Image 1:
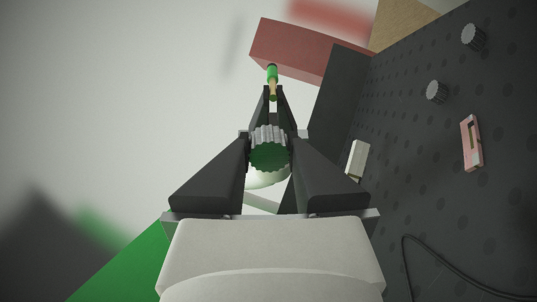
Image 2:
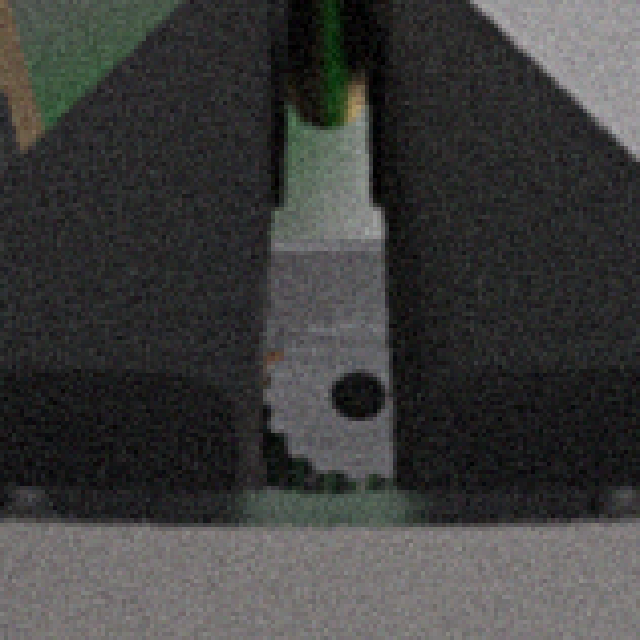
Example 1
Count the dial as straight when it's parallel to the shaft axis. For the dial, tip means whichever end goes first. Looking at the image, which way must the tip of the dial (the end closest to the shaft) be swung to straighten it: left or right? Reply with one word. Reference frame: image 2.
left

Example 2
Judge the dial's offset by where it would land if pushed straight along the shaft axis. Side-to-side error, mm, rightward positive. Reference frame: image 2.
4.7 mm

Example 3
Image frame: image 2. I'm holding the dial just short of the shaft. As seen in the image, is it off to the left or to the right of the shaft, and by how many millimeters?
To the right, 4.7 mm
